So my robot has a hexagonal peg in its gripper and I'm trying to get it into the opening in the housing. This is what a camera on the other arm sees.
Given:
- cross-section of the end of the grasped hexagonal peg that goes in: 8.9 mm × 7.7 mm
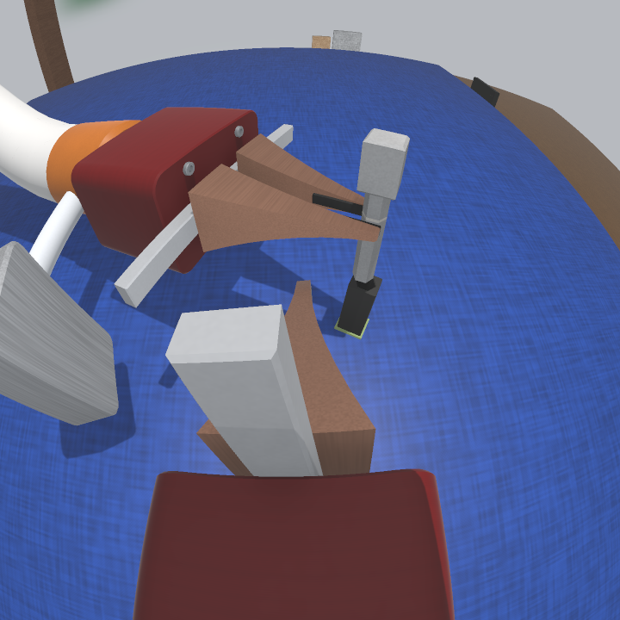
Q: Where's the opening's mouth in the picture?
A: (365, 282)
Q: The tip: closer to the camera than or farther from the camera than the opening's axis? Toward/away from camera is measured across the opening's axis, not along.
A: closer
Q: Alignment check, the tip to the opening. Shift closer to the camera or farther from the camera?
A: farther
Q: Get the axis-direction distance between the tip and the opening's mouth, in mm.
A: 7.9 mm
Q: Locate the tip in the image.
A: (362, 275)
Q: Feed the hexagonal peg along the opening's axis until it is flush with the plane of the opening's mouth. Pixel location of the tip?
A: (359, 287)
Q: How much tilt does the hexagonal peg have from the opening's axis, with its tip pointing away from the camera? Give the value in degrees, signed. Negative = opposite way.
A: 0
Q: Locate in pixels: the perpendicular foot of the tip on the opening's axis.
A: (369, 270)
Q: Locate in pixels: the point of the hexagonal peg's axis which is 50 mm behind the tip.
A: (383, 165)
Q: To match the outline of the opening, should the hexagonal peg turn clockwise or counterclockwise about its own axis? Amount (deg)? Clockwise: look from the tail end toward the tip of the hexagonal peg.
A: clockwise, 4°
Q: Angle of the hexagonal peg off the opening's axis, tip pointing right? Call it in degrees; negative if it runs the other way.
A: +4
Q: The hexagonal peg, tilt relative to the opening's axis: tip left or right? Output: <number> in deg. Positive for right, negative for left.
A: +4
